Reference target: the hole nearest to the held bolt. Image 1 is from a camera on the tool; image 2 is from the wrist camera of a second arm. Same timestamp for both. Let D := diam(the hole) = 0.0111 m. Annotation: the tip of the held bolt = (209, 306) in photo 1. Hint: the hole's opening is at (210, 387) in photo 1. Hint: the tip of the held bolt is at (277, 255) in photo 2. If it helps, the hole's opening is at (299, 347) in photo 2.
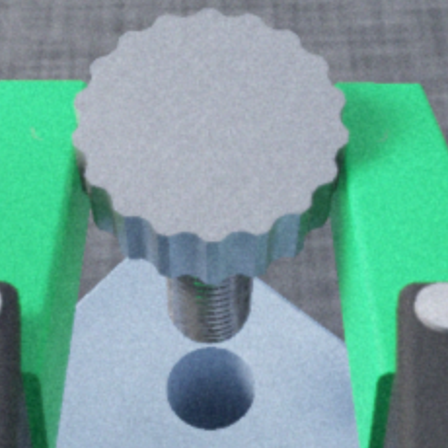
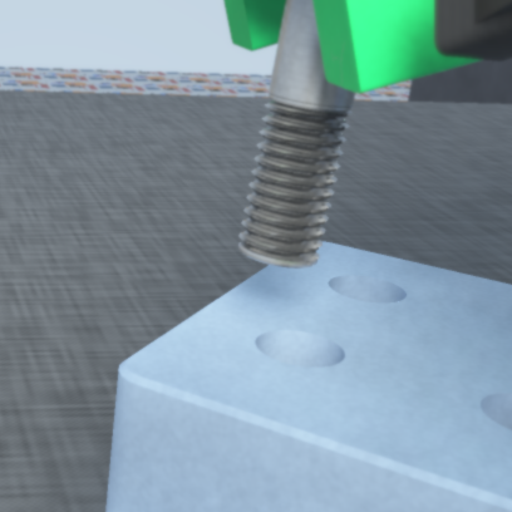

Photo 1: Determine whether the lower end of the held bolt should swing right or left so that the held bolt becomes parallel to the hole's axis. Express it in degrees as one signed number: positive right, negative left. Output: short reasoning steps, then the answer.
Lower end at (209, 306)
30 mm back along its center line: (210, 178)
If it were straight, that would be at (201, 158)
The difference has a component of 7.3 px right
At about 10.5 px/mm, that's 7.3 / 10.5 = 0.7 mm
Its back end leans asin(0.7 / 30) = 1° that way, so its lower end points left
So: +1

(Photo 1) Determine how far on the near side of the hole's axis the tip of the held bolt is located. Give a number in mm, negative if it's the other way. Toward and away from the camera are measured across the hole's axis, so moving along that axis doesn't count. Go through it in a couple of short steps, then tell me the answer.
Photo 1: lower end at (209, 306), hole at (210, 387)
Photo 2: lower end at (277, 255), hole at (299, 347)
Let g be the gap along the axis, d the offset away from photo 1's camera, and s the offset to the right in photo 1
s ≈ 0.4 mm
In photo 1 it looks 9.3 mm out along the axis: 0.41 g + 0.91 d = 9.3
In photo 2 it looks 10.6 mm out along the axis: 0.92 g - 0.18 d + 0.35 s = 10.6
Solving: g = 12.3 mm, d = 4.7 mm
So: -4.7

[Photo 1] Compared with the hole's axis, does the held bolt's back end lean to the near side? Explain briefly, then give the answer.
If it were straight, the held bolt would be seen about 28° from end-on
It's seen about 24° from end-on
Its back end leans 28 - 24 = 4° to the near side, so its lower end points to the far side
So: yes

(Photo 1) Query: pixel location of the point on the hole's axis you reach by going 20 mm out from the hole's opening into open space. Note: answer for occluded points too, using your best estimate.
(206, 311)

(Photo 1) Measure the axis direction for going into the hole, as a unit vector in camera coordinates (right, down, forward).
[0.01, 0.58, 0.82]

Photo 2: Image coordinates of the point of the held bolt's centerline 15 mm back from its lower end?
(302, 134)

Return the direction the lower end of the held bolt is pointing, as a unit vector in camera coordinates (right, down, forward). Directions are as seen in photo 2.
[-0.13, 0.94, 0.31]

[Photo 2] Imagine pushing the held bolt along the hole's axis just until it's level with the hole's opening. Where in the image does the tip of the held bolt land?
(263, 347)

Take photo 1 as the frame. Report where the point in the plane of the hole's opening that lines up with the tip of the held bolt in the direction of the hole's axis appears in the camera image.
(211, 352)

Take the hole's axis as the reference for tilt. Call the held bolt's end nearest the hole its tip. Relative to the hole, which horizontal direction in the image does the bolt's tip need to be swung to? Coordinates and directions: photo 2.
Right

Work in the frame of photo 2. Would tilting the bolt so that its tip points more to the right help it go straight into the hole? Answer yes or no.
yes
